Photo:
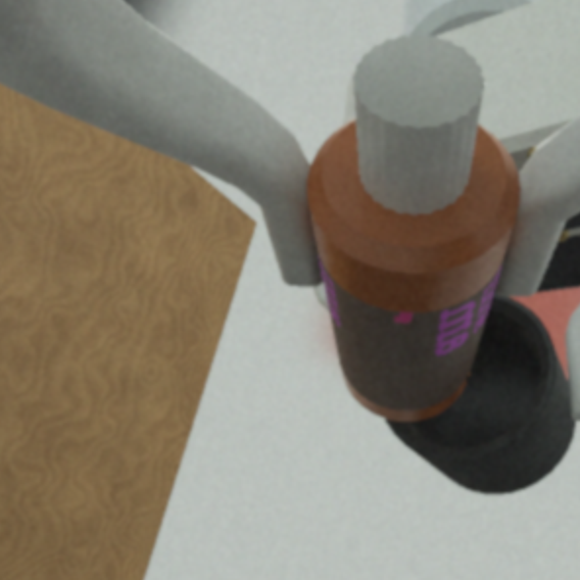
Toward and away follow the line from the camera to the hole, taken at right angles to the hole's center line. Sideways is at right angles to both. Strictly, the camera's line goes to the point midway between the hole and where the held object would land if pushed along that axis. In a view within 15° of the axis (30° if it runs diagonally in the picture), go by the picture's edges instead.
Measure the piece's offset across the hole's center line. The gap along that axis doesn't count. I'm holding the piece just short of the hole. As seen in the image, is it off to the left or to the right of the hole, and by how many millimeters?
To the left, 7.6 mm

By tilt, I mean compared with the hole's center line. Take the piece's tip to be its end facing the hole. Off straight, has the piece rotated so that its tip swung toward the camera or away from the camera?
Away from the camera

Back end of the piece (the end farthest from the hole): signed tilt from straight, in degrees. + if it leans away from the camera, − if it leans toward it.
-15°

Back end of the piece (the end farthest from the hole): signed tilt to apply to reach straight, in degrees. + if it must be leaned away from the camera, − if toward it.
15°

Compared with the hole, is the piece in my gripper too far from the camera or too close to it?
It's too far from the camera.

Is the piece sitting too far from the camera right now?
Yes

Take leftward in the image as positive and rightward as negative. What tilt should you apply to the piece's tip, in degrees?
-18°

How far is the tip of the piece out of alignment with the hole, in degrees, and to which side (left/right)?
18 degrees, left

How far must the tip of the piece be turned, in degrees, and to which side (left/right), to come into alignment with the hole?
18 degrees, right
